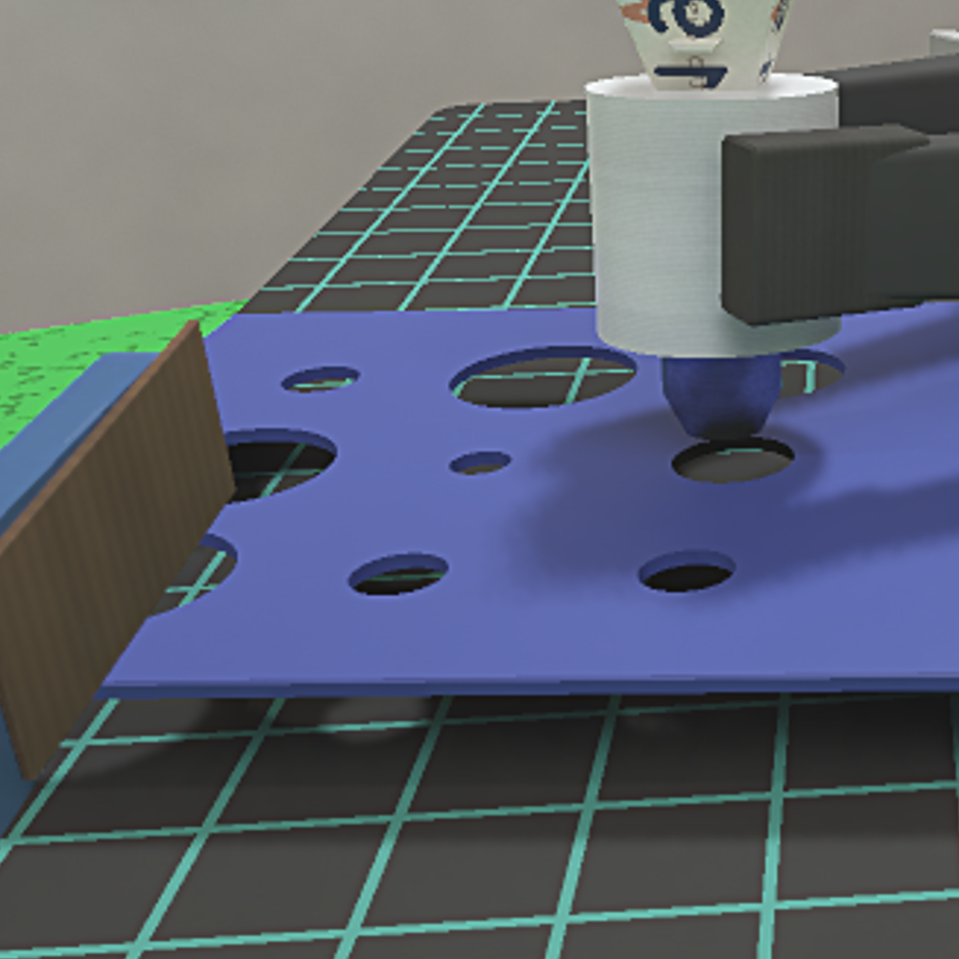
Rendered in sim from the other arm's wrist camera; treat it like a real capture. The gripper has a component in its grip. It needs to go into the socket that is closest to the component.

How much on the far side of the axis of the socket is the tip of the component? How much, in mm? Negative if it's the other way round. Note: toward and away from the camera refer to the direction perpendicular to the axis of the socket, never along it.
6.1
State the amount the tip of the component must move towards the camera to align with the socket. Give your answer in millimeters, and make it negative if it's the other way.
6.1
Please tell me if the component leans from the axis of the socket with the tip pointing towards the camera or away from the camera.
Towards
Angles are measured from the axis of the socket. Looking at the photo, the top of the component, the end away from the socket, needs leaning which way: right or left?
left
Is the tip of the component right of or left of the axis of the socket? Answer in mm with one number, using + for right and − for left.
-1.0
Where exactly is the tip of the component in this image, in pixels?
[724, 429]
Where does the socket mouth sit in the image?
[733, 459]
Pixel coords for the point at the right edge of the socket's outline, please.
[794, 454]
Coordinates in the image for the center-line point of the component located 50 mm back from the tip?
[712, 86]
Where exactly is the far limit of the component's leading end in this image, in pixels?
[723, 418]
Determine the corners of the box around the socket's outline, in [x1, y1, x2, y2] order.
[671, 436, 794, 483]
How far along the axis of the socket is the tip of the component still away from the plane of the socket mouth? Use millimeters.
2.3 mm
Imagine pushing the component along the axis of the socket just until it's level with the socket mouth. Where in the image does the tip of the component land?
[725, 444]
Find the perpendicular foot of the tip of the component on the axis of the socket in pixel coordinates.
[732, 444]
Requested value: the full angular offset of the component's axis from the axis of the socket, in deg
5.3°
